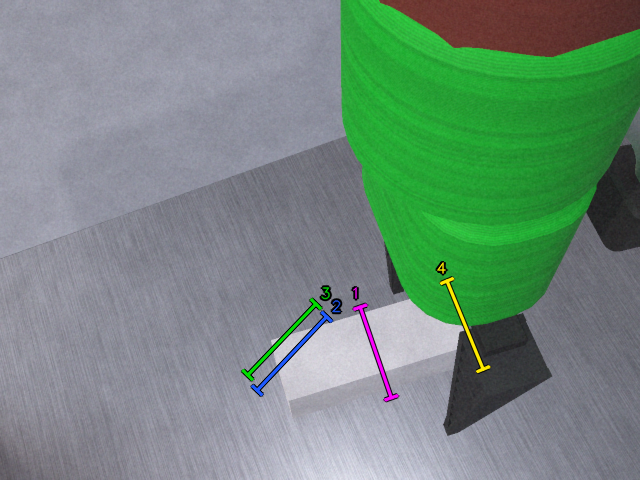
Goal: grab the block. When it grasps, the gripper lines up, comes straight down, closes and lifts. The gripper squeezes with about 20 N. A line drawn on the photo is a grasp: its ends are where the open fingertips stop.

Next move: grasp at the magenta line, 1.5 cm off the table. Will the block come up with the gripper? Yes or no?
Yes

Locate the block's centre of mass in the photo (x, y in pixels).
[369, 353]
